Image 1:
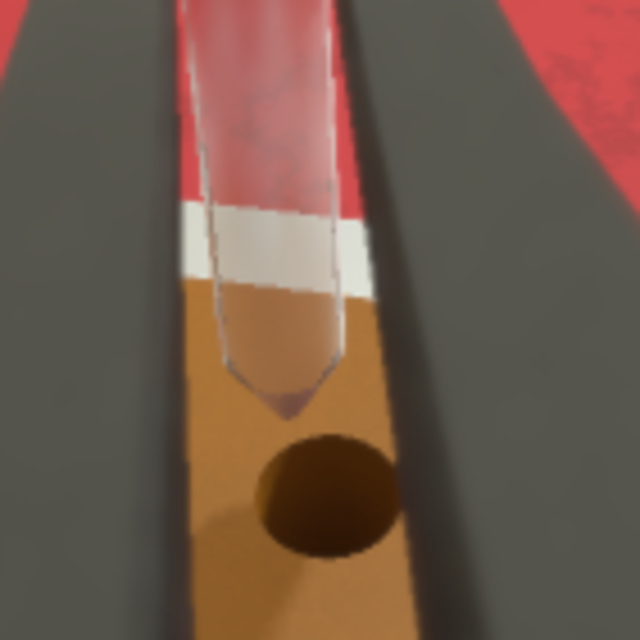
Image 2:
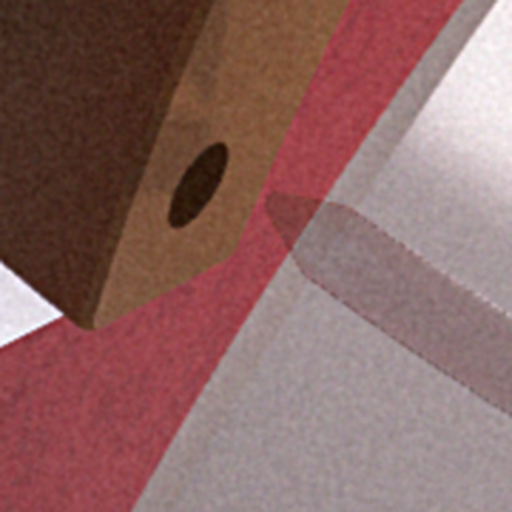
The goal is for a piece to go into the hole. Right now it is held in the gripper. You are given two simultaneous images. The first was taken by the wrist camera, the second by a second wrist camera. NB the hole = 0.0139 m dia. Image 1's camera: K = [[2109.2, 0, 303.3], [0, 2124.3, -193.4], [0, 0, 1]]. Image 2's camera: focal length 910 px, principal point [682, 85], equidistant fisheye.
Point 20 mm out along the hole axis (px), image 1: [320, 347]
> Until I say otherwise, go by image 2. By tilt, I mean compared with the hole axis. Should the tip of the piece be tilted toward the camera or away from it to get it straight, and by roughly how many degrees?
Toward the camera, 5°
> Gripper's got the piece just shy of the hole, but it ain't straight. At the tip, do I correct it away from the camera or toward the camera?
Toward
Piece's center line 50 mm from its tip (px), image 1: [256, 19]
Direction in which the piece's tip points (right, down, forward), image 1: [0.04, 0.77, 0.64]
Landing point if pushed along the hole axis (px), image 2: [213, 161]
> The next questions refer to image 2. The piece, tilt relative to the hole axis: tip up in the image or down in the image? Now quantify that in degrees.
Up, 3 degrees
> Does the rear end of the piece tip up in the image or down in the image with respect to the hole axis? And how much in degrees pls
Down, 3 degrees
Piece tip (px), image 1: [287, 406]
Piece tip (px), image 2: [270, 199]
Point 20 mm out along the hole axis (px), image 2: [316, 263]
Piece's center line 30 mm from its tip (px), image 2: [451, 327]
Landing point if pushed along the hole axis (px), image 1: [292, 478]
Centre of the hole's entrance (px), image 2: [199, 185]
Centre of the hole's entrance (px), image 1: [329, 495]
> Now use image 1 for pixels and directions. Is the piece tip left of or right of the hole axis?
Left
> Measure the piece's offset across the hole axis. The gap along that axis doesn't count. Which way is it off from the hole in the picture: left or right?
Left
